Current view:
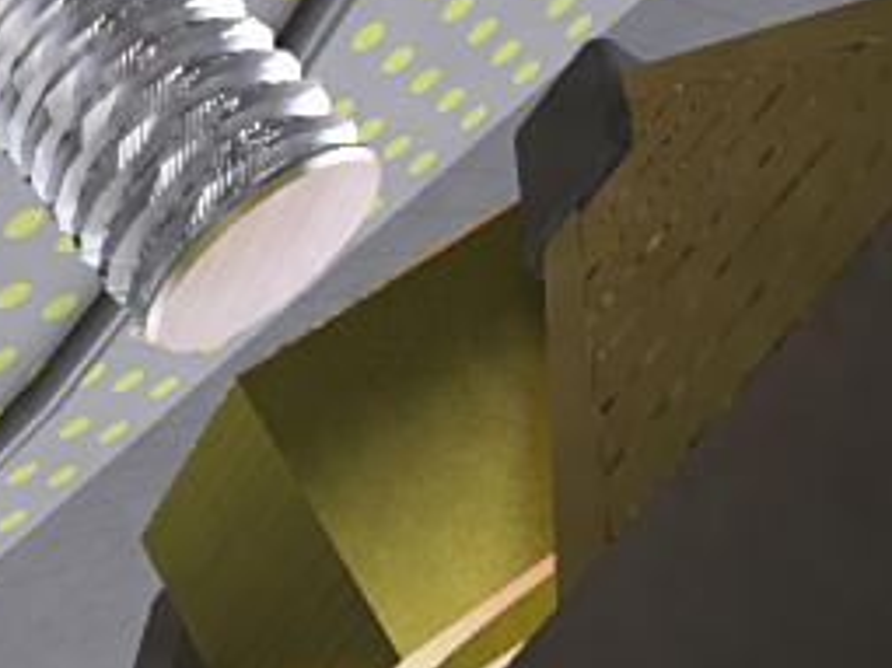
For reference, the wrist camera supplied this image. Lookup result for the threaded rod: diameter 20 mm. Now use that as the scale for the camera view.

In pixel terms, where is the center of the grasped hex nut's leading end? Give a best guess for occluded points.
[392, 370]
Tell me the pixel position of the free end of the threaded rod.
[272, 256]
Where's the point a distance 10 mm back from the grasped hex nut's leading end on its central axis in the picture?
[479, 503]
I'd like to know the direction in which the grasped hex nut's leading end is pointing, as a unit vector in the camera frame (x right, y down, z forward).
[-0.55, -0.71, 0.44]
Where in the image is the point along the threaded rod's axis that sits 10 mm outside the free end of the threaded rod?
[366, 370]
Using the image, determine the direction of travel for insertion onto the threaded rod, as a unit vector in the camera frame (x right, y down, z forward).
[-0.64, -0.66, 0.39]
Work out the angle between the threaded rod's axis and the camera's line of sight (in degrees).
70°
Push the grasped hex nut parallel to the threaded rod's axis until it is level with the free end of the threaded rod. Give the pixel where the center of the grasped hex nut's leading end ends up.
[291, 248]
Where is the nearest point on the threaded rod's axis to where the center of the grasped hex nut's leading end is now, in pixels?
[374, 380]
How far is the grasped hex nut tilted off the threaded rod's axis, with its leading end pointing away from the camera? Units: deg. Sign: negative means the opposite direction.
2
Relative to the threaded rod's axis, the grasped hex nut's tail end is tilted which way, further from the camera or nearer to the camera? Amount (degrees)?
nearer, 2°
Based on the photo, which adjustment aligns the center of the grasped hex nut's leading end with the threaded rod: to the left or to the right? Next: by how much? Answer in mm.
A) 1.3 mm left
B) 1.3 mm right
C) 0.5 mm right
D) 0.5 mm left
A
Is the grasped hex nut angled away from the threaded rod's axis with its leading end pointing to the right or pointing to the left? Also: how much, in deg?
right, 6°
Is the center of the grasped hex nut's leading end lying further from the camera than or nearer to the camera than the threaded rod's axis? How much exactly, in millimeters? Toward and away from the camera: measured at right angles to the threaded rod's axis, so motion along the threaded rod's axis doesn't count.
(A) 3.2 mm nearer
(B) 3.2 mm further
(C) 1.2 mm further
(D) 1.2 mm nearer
C
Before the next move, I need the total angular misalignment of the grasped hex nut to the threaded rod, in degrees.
7°
